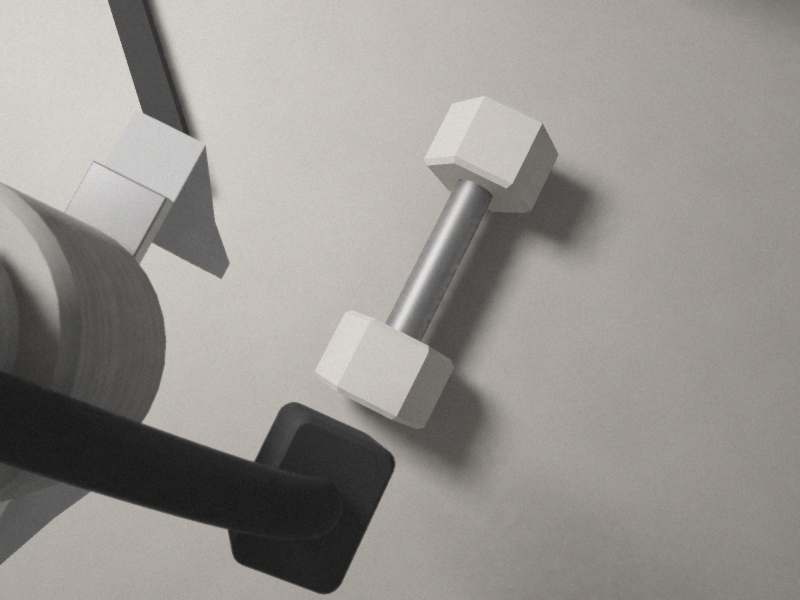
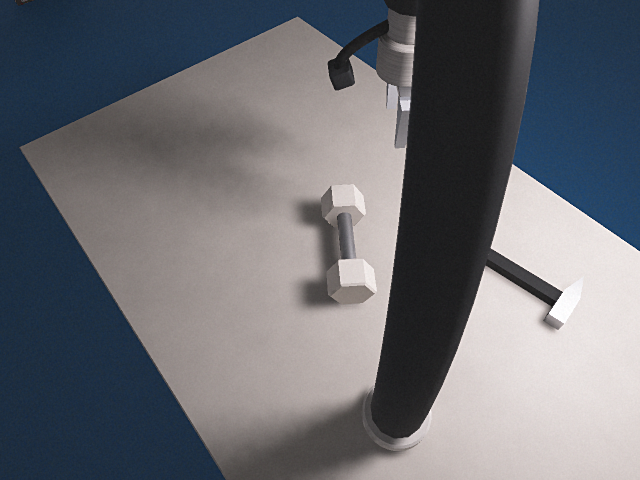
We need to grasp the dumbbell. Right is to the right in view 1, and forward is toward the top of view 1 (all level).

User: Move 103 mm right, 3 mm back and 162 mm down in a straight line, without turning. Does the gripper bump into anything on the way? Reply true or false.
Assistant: true
